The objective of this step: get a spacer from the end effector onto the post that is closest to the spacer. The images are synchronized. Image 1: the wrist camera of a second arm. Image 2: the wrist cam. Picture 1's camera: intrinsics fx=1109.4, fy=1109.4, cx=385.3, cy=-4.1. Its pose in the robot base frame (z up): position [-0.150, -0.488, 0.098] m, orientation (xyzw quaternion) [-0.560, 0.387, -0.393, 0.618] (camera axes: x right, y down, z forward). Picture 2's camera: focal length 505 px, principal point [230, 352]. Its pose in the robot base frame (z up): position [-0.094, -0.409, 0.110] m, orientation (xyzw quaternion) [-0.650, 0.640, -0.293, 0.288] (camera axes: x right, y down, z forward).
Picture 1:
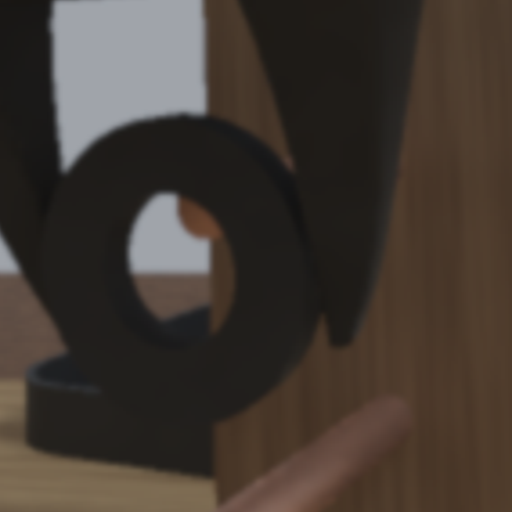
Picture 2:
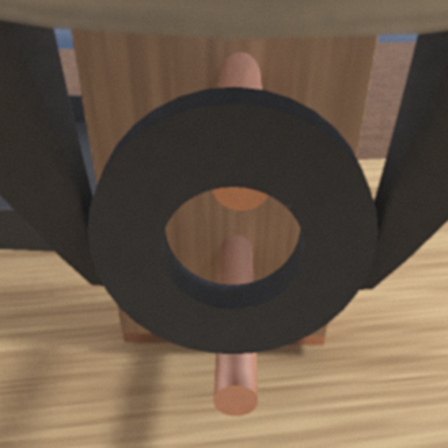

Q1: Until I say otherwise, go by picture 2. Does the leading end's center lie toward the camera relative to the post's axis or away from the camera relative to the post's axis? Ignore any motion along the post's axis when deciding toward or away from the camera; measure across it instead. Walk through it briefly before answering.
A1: Picture 2: leading end at [232, 230], post at [241, 180]
Picture 1: leading end at [192, 260], post at [204, 206]
Let g be the gap along the axis, d the offset away from picture 2's camera, and s the offset to the right in picture 2
s ≈ -1.2 mm
In picture 2 it looks 6.6 mm out along the axis: 0.39 g + 0.92 d + 0.02 s = 6.6
In picture 1 it looks 2.7 mm out along the axis: 0.54 g + 0.15 d - 0.83 s = 2.7
Solving: g = 1.3 mm, d = 6.6 mm
Answer: away
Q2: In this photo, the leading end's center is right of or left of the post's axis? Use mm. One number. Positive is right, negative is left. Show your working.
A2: Leading end at [232, 230], post at [241, 180]
Gap along the axis ≈ 1.3 mm
Pushed straight on, it lands at [232, 226]
Its miss has a component of 8.7 px left
Scale that way ≈ 7.26 px/mm
Offset = 8.7 / 7.26 = 1.2 mm
Answer: -1.2
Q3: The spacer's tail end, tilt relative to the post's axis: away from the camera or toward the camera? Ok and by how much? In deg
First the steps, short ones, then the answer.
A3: If it were straight, the spacer would be seen about 28° from end-on
It's seen about 31° from end-on
Its tail end leans 31 - 28 = 3° away from the camera, so its leading end points toward the camera
Answer: 3 deg away
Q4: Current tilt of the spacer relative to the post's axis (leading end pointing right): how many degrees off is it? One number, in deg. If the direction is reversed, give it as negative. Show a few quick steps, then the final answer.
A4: Leading end at [232, 230]
10 mm back along its center line: [232, 273]
If it were straight, that would be at [232, 268]
The difference has a component of 0.7 px right
At about 7.95 px/mm, that's 0.7 / 7.95 = 0.1 mm
Its tail end leans asin(0.1 / 10) = 1° that way, so its leading end points left
Answer: -1
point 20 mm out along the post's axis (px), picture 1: [106, 228]
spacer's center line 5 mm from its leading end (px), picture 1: [170, 270]
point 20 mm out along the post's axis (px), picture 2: [242, 259]
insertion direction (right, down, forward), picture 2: [0.01, -0.66, 0.75]
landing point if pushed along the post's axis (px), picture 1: [198, 259]
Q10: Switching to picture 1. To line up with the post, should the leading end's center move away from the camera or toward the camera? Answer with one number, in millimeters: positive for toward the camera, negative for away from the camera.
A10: 2.6
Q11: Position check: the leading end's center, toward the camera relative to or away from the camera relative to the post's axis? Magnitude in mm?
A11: 2.6 mm away
